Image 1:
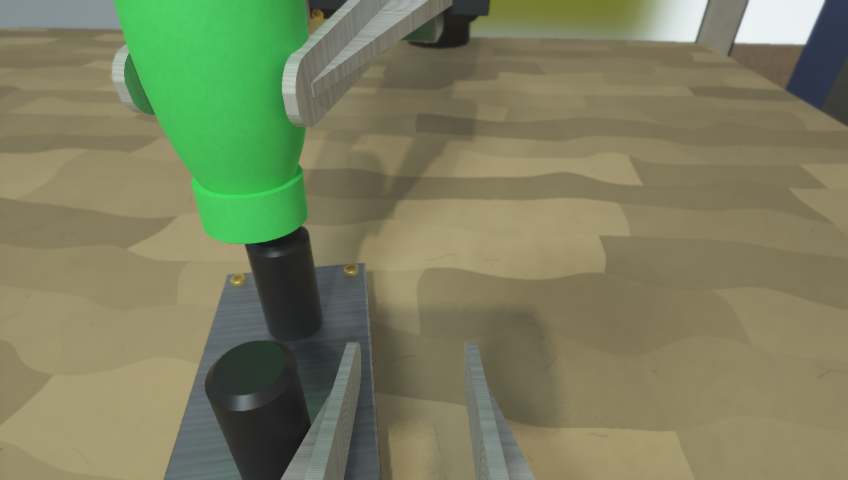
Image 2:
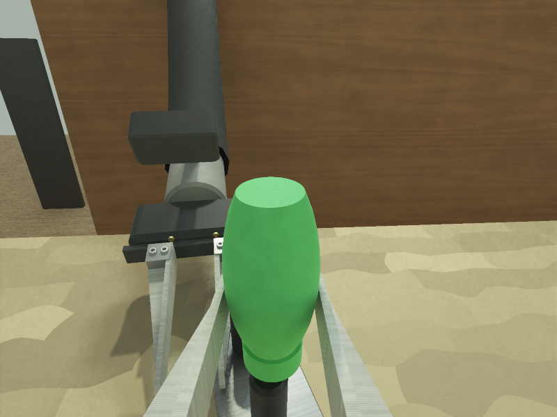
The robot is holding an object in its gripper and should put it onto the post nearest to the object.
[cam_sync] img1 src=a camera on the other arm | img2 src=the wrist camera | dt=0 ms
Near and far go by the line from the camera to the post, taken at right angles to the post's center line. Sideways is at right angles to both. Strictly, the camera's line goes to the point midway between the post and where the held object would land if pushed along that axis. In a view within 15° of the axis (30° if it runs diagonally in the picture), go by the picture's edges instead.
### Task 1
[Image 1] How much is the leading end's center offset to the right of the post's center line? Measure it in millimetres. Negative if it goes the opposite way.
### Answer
-4

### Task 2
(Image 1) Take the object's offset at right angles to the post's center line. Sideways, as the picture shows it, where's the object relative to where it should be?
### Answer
Too far left

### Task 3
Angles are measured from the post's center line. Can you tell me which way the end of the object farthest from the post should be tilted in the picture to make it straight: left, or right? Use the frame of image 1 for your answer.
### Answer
Left

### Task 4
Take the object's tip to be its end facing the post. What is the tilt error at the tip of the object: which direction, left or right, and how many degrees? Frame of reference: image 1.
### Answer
Left, 2.3°

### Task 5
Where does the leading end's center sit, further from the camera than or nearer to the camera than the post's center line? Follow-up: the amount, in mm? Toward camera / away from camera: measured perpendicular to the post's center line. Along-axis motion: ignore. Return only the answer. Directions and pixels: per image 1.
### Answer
nearer, 3 mm

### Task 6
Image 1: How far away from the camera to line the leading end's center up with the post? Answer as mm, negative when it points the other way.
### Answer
3

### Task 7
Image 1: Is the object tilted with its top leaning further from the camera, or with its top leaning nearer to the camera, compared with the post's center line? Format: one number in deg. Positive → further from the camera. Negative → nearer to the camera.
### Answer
2.7
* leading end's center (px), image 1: (257, 218)
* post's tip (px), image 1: (276, 233)
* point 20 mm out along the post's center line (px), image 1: (262, 170)
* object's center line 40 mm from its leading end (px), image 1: (227, 63)
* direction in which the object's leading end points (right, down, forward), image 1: [-0.02, 0.85, 0.53]
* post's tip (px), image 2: (268, 375)
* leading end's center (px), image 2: (272, 354)
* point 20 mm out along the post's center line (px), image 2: (268, 344)
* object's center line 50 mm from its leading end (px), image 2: (271, 272)
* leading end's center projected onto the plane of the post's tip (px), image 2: (272, 365)
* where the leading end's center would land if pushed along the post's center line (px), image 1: (262, 241)
